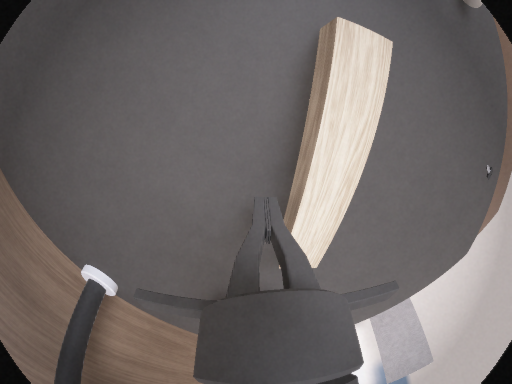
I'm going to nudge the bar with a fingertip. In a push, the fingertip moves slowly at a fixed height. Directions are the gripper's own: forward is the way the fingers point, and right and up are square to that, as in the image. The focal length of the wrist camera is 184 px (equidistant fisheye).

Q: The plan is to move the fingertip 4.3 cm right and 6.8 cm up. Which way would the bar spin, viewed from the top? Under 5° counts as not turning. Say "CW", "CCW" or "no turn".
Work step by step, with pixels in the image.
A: The push goes from (265, 203) to (336, 116).
In the image, it goes mostly up.
The center of mass is at (327, 170).
The push's line passes left of the center of mass.
Pushing up, left of the center of mass, turns it clockwise.
Answer: CW

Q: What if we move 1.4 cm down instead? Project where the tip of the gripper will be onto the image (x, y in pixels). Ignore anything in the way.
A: (264, 217)

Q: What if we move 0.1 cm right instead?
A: (266, 203)
